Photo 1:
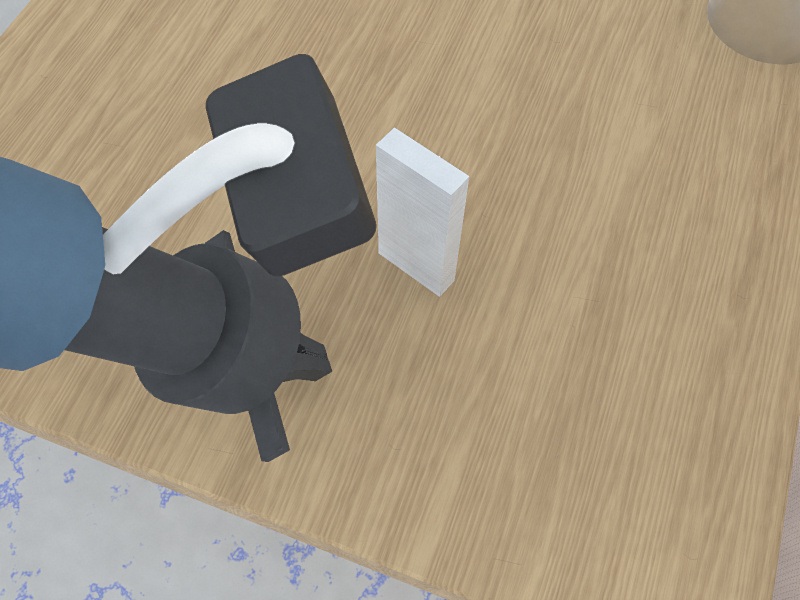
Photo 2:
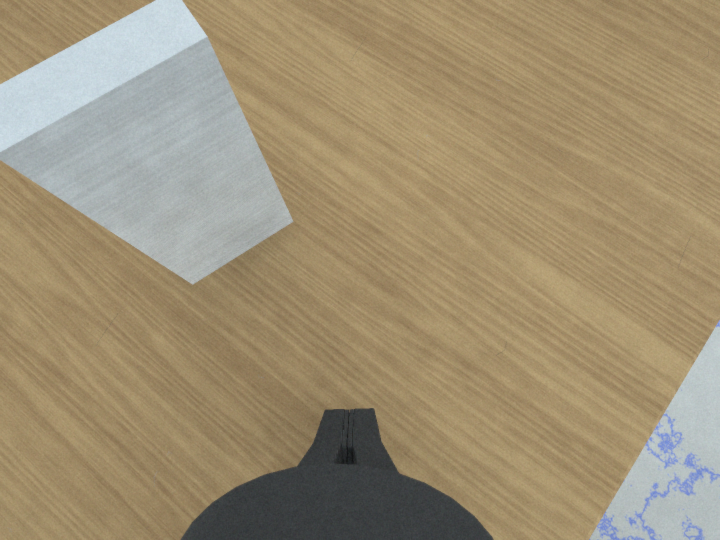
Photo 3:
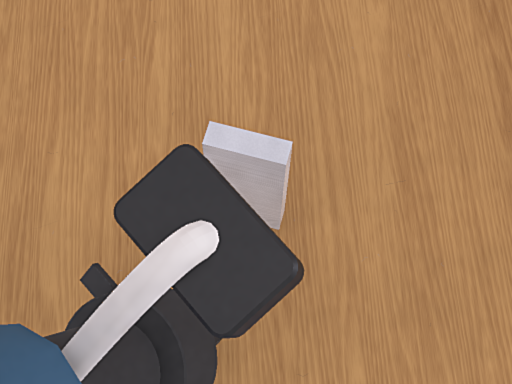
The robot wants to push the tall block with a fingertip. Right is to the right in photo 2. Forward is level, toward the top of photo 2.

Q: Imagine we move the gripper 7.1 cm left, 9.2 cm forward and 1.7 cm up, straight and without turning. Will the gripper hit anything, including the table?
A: Yes
